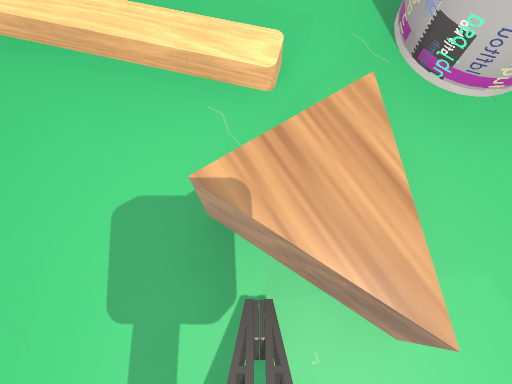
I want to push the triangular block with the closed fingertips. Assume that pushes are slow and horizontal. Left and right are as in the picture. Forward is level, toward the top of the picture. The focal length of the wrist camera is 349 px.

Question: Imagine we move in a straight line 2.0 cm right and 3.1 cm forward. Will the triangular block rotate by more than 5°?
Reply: No

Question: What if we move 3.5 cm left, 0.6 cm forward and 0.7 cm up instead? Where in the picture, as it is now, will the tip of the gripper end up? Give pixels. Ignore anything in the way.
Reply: (160, 293)

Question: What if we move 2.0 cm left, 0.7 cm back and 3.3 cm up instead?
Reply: (188, 336)
